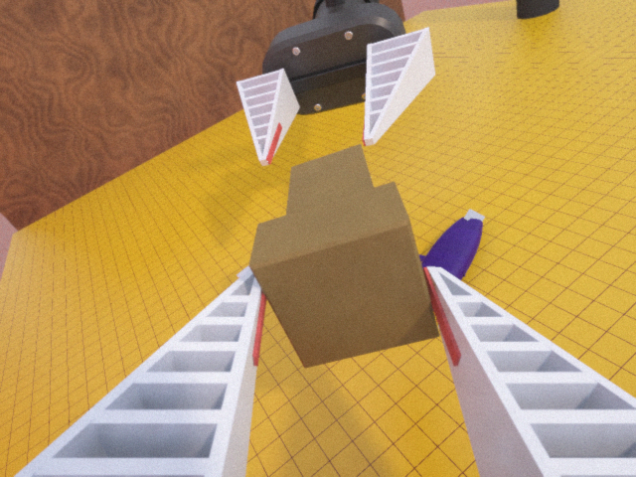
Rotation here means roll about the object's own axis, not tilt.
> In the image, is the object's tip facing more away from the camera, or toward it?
Away

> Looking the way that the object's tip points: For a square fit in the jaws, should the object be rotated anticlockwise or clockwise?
Clockwise
